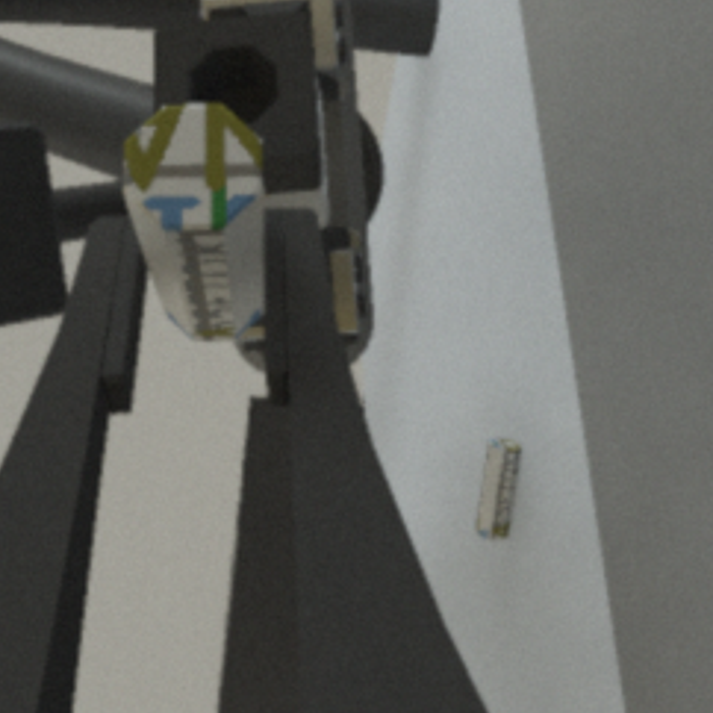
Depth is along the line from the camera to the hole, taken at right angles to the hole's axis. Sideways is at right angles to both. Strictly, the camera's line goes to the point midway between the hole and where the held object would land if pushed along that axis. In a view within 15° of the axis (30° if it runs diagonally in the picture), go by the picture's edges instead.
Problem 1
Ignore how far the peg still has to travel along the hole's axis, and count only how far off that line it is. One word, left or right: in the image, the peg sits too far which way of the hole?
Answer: left
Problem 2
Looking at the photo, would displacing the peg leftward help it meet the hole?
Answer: No
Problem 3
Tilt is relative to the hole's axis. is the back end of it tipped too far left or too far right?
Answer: right
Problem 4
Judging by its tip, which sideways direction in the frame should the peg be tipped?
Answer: Right
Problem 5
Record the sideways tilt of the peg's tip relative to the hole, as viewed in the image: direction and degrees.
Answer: Left, 6°
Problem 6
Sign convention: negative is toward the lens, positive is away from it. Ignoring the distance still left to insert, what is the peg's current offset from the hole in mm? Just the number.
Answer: -27.8
